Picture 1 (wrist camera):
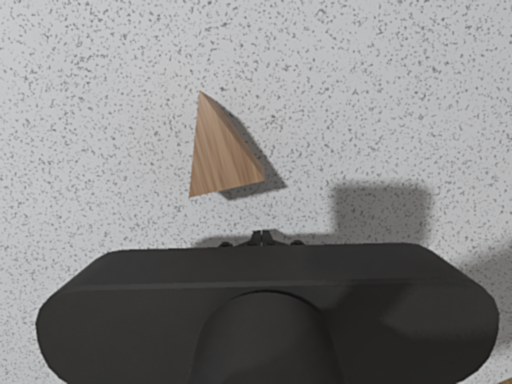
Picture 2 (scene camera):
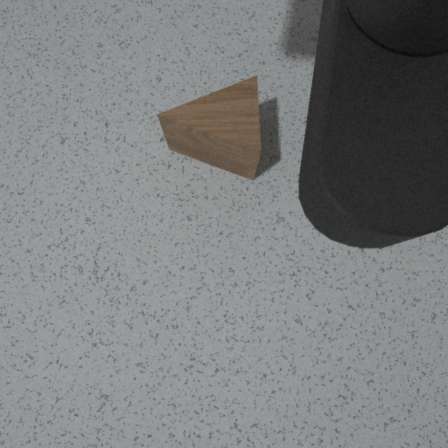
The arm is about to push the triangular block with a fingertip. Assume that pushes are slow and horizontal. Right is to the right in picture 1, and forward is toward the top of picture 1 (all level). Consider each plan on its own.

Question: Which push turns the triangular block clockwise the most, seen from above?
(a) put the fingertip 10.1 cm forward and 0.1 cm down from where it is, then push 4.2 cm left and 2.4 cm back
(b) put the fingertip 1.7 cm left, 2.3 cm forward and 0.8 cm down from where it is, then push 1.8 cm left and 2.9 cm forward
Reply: (b)

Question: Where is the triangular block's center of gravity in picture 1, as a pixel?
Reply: [223, 154]
